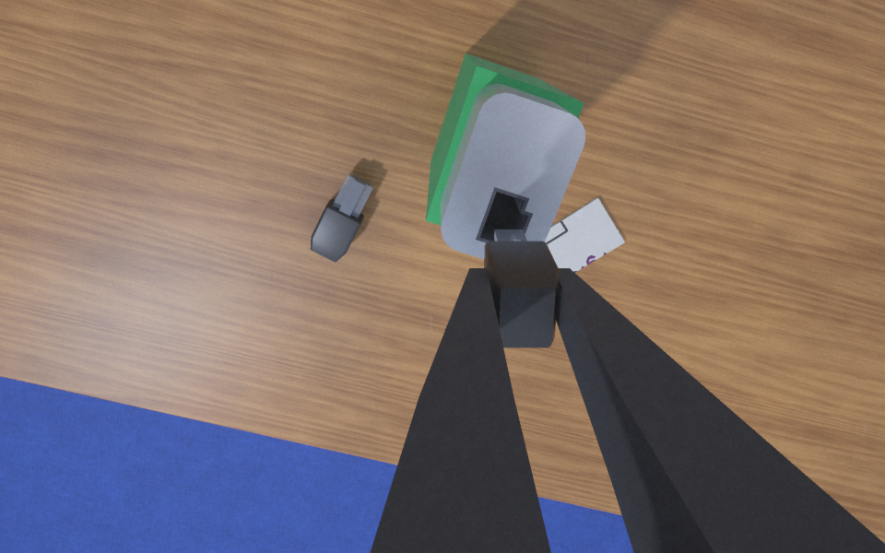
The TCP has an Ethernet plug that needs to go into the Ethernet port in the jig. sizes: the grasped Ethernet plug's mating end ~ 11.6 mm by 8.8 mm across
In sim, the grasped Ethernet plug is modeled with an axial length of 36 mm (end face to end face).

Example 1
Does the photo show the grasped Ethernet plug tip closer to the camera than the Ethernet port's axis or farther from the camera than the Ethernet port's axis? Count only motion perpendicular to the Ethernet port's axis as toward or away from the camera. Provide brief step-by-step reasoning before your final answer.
Tip at [507, 252], Ethernet port at [502, 219]
Gap along the axis ≈ 9.6 mm
Pushed straight in, it lands at [504, 240]
Its miss has a component of 20.4 px farther from the camera
Scale that way ≈ 3.82 px/mm
Offset = 20.4 / 3.82 = 5.3 mm
Answer: farther

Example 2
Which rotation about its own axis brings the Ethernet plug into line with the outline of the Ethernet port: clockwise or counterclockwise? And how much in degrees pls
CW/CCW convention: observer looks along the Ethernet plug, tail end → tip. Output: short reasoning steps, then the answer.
Across its tip, its midline runs from [489, 252] to [526, 252]
Matched to the Ethernet port, that would run from [490, 247] to [525, 258]
So it's rolled about 18° counterclockwise
Answer: 18° clockwise

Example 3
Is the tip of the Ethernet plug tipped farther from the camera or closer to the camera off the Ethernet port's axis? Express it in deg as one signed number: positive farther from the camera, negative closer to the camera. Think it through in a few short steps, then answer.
Tip at [507, 252]
30 mm back along its center line: [522, 304]
If it were straight, that would be at [522, 304]
The difference has a component of 0.0 px closer to the camera
At about 4.72 px/mm, that's 0.0 / 4.72 = 0.0 mm
Its tail end leans asin(0.0 / 30) = 0° that way
Answer: 0

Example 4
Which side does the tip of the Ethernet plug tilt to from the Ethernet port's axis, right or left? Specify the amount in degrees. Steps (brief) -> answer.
Tip at [507, 252]
30 mm back along its center line: [522, 304]
If it were straight, that would be at [522, 304]
The difference has a component of 0.0 px left
At about 5.23 px/mm, that's 0.0 / 5.23 = 0.0 mm
Its tail end leans asin(0.0 / 30) = 0° that way
Answer: 0°
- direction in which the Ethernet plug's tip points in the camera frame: [0.00, -0.37, 0.93]
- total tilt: 0°
